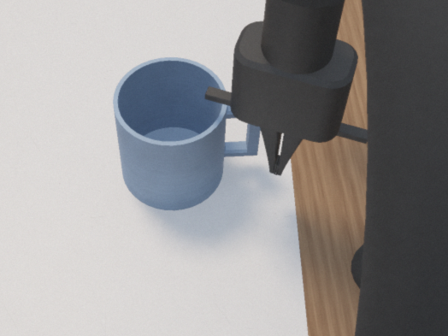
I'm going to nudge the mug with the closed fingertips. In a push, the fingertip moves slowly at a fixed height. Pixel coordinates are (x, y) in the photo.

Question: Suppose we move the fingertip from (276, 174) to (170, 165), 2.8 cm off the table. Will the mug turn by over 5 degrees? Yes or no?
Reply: Yes
